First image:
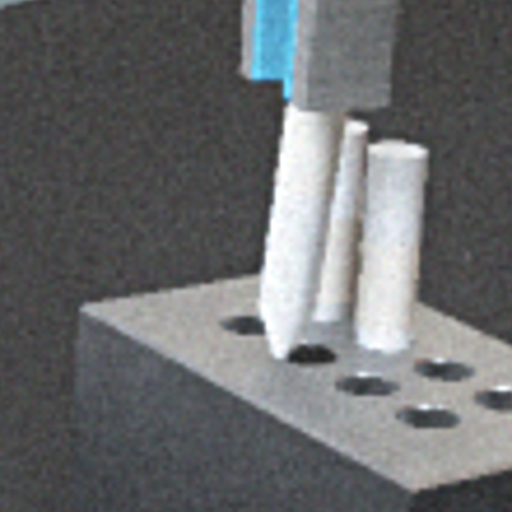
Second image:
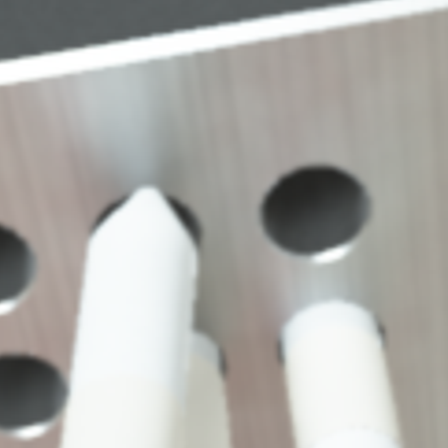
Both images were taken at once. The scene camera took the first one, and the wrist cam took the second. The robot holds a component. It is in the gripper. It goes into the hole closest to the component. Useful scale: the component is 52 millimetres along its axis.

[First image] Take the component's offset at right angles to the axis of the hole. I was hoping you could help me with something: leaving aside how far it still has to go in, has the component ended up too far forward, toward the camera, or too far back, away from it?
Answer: forward
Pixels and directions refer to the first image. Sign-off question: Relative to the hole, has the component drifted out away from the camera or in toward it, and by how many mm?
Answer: In toward the camera, 1.9 mm
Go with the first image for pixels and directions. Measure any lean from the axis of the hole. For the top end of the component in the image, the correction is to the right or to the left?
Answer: left
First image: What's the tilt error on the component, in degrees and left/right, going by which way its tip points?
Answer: 4.4° left
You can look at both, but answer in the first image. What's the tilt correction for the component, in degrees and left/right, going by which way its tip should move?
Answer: 4.4° right
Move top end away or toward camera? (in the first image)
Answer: away
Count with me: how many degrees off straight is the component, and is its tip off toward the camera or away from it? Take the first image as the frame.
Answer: 4.9 degrees, away from the camera.
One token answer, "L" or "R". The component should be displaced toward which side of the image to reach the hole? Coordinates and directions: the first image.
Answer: R
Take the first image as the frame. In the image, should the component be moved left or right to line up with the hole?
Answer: Right
